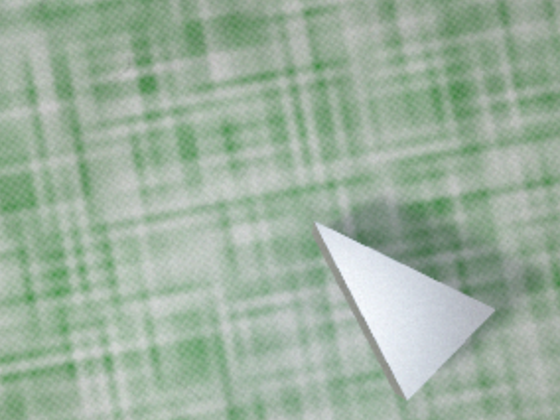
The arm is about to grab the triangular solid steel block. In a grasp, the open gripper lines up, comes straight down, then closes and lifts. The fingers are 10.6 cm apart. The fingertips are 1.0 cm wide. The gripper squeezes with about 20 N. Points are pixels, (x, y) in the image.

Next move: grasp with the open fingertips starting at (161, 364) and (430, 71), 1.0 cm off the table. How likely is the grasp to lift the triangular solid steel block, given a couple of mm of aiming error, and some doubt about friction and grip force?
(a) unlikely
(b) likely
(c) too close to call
c
